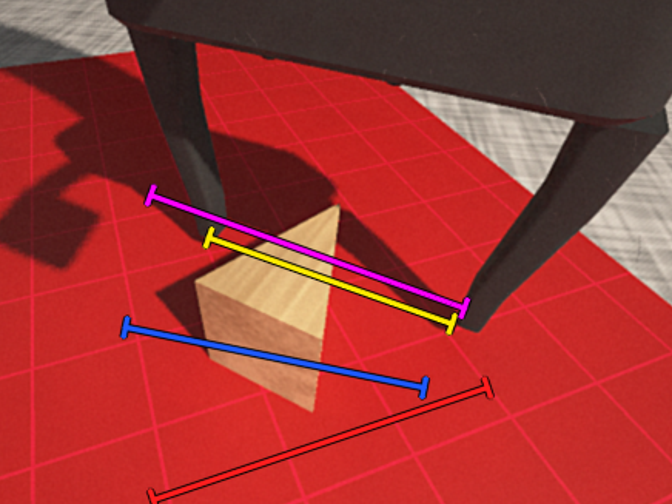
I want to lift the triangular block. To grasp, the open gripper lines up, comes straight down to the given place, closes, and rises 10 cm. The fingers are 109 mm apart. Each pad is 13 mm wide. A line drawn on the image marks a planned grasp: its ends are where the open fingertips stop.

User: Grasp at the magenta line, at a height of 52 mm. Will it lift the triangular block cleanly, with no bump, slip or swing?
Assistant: No.
